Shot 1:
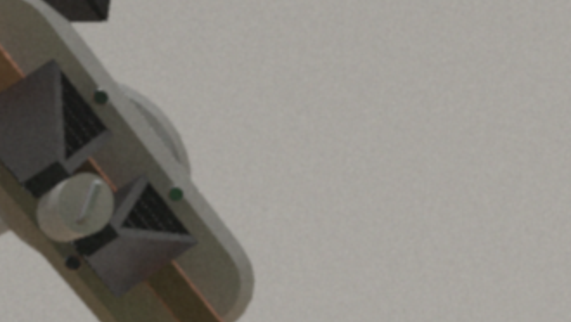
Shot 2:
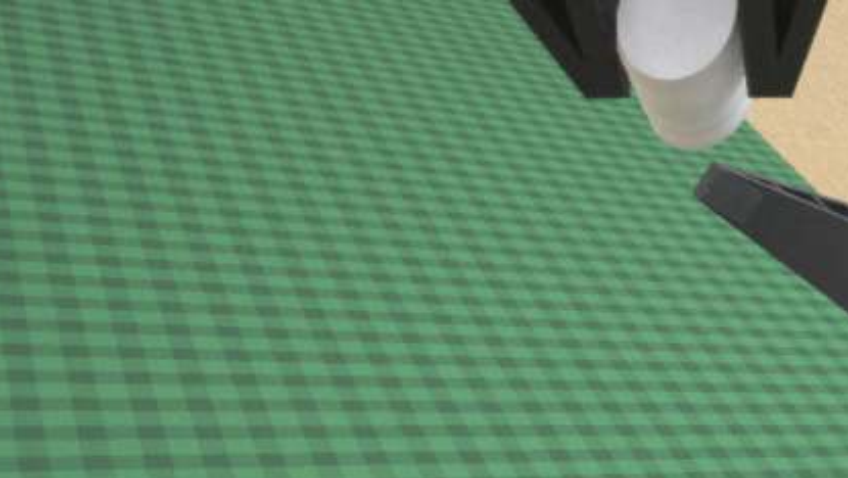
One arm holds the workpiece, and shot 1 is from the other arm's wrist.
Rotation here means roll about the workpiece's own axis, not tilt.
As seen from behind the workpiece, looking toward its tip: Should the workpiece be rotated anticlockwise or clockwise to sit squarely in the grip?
anticlockwise

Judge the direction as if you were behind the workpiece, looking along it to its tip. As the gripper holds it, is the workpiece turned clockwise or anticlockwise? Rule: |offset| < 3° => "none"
clockwise
